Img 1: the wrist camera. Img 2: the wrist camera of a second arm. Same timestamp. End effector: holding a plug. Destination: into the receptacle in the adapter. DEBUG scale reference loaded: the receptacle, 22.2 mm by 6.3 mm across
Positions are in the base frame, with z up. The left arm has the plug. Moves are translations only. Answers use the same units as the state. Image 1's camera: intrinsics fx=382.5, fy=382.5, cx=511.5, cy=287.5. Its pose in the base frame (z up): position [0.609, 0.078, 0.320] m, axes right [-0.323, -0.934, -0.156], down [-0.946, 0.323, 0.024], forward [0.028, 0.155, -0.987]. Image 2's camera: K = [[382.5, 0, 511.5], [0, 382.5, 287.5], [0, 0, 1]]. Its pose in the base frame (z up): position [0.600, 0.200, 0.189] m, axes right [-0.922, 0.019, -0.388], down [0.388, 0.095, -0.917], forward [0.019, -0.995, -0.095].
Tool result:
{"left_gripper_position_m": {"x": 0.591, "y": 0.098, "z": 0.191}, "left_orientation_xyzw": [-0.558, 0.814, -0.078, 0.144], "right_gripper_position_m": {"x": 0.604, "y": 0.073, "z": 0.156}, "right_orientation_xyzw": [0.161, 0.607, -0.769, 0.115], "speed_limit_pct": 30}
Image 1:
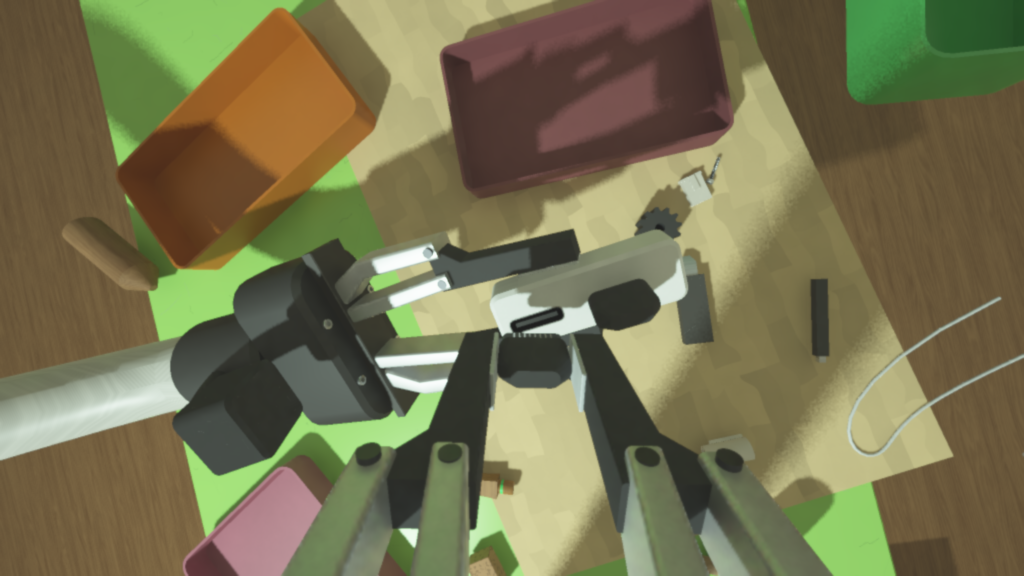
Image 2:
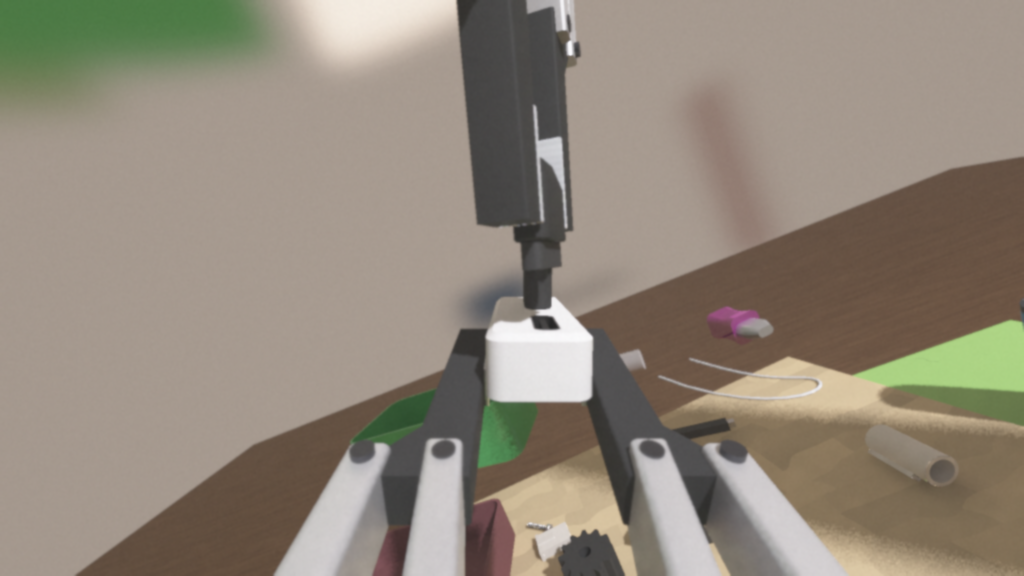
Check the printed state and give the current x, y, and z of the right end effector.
{"x": 0.604, "y": 0.073, "z": 0.156}
